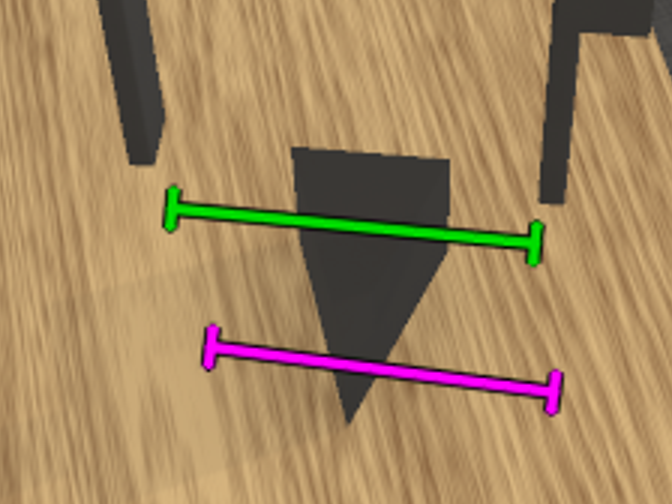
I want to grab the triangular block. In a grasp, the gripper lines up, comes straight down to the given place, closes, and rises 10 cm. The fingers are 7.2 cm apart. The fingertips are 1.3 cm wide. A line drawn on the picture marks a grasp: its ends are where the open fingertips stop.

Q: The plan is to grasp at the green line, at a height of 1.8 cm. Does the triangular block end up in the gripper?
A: Yes.
